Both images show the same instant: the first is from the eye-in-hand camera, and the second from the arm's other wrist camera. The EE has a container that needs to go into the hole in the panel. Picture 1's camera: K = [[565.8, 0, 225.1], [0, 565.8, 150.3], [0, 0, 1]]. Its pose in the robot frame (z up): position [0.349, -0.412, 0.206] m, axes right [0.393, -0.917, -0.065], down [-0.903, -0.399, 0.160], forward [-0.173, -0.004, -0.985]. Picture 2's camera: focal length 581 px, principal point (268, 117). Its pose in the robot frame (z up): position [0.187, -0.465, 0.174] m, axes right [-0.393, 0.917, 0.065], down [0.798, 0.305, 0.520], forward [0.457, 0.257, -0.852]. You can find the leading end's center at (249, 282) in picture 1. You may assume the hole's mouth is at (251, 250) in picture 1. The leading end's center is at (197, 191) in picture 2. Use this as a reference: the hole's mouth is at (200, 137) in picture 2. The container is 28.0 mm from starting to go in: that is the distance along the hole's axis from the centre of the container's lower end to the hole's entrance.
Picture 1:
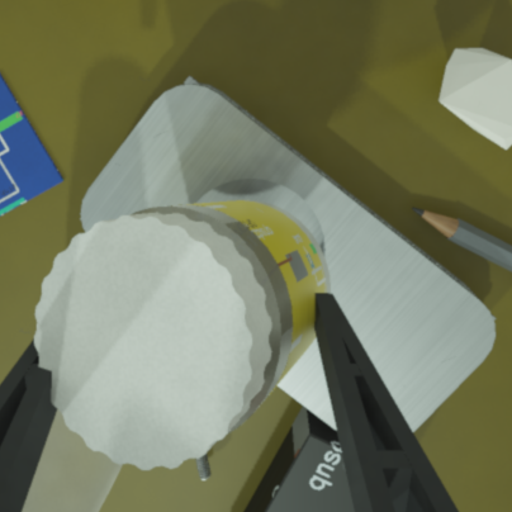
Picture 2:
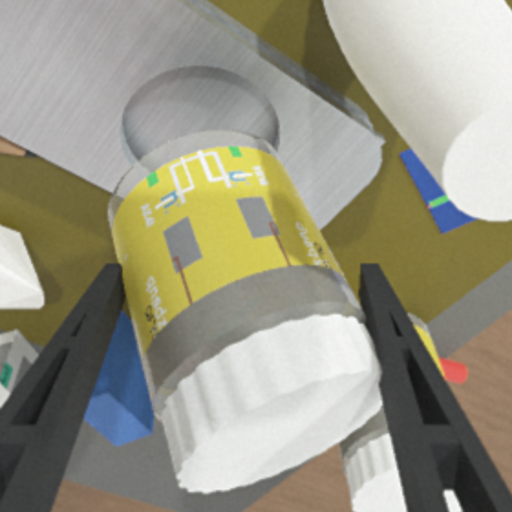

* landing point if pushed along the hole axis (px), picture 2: (200, 136)
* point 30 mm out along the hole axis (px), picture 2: (197, 196)
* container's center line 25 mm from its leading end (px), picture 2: (225, 263)
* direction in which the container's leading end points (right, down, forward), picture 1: [0.36, 0.05, 0.93]
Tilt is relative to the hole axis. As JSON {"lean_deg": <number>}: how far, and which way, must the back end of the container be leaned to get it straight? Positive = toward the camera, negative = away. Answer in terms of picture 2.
{"lean_deg": 10}
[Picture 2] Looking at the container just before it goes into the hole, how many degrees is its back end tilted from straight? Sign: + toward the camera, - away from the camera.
-10°
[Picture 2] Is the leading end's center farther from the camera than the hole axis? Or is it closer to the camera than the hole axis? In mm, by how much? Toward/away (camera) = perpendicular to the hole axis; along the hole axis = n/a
0.3 mm closer
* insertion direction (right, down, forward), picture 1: [0.07, -0.16, 0.98]
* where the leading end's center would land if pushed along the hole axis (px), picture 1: (251, 251)
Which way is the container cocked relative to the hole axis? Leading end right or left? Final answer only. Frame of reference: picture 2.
left
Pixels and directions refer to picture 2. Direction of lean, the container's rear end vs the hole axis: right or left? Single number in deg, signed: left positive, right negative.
-19
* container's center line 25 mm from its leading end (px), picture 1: (218, 298)
